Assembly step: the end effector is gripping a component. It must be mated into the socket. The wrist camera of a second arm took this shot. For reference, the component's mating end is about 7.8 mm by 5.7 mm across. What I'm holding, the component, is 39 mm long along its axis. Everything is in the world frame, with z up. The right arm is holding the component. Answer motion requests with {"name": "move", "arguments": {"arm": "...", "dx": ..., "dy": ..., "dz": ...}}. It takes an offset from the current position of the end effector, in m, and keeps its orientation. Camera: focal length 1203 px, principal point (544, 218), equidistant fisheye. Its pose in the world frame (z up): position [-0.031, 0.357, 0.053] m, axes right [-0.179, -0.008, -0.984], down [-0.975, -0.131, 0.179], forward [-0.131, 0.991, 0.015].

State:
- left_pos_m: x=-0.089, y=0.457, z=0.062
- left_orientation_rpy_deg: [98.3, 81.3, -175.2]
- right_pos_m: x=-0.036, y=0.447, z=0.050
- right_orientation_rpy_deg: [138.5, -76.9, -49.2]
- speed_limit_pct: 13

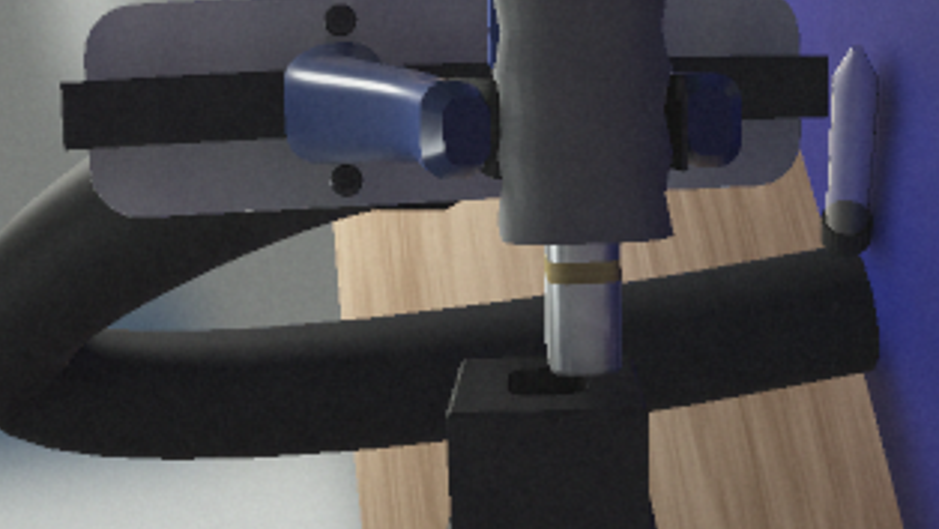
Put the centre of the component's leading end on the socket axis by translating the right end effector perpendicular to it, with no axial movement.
{"name": "move", "arguments": {"arm": "right", "dx": 0.000, "dy": 0.002, "dz": 0.003}}
